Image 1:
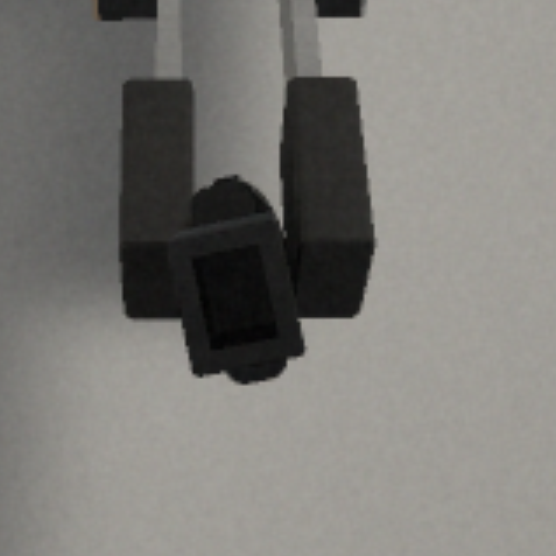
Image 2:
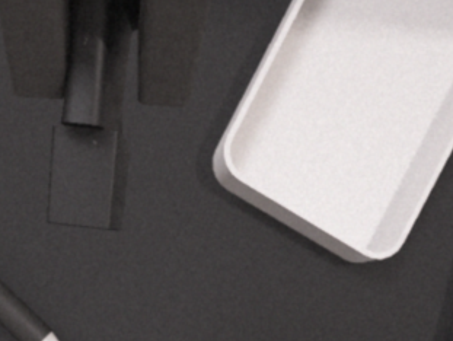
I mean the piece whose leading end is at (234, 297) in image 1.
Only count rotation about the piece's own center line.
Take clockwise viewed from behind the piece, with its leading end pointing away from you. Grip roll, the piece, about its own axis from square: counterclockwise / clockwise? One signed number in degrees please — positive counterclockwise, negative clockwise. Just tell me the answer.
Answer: -12
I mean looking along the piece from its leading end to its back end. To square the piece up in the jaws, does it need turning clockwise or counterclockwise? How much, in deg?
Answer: Clockwise, 12°
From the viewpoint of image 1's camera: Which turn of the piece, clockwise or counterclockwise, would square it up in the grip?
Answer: Clockwise
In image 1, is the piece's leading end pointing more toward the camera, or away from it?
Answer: Toward
